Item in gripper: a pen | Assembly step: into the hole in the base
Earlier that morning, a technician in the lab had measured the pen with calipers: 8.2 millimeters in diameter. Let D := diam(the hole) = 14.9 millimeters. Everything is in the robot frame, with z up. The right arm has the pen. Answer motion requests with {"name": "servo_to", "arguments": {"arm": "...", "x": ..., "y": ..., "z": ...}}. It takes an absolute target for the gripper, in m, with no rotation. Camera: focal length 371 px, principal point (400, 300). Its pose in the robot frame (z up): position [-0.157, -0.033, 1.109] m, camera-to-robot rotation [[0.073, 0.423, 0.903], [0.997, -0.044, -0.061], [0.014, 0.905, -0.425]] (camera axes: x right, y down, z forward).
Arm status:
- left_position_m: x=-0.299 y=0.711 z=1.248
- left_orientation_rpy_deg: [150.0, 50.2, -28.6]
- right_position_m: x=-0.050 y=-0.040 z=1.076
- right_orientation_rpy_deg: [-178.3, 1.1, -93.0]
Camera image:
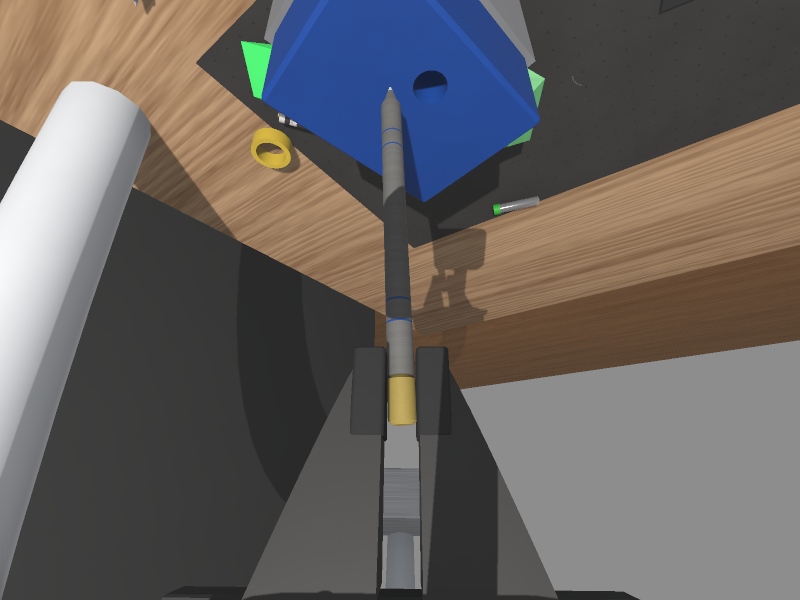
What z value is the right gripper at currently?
1.076 m

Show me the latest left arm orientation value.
[150.0, 50.2, -28.6]

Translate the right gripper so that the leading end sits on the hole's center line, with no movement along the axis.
{"name": "servo_to", "arguments": {"arm": "right", "x": -0.049, "y": -0.023, "z": 1.076}}

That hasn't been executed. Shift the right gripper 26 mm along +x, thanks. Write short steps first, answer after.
Now at x=-0.050 y=-0.040 z=1.076
Move by x=0.026 y=0.000 z=0.000
x: -0.050 + 0.026 = -0.024
y: -0.040 + 0.000 = -0.040
z: 1.076 + 0.000 = 1.076
=> {"name": "servo_to", "arguments": {"arm": "right", "x": -0.024, "y": -0.040, "z": 1.076}}
